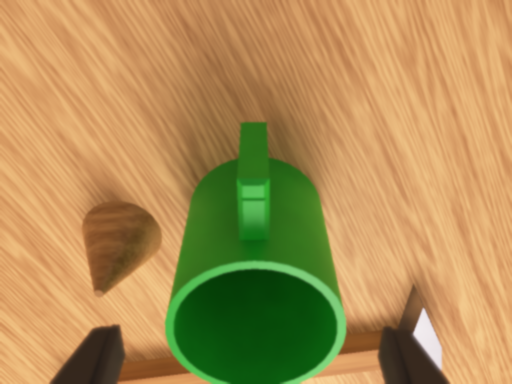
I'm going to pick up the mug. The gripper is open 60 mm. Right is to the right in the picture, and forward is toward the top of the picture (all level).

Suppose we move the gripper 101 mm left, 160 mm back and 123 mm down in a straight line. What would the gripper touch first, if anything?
The mug
